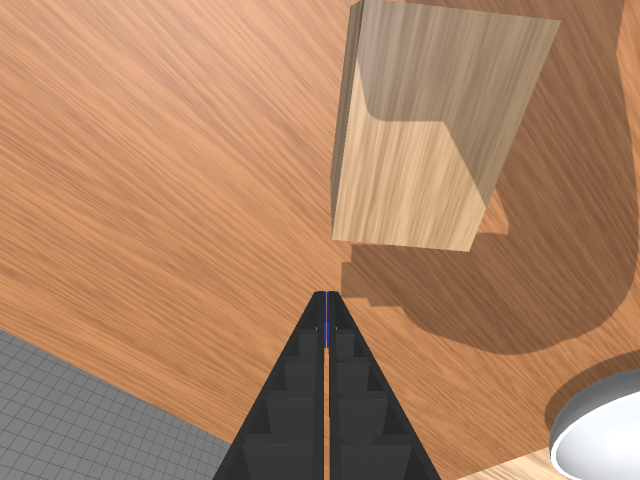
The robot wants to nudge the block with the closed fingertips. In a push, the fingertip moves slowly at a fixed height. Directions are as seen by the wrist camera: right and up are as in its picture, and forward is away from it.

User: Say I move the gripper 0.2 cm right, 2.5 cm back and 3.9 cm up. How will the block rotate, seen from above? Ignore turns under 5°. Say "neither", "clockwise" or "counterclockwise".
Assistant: clockwise
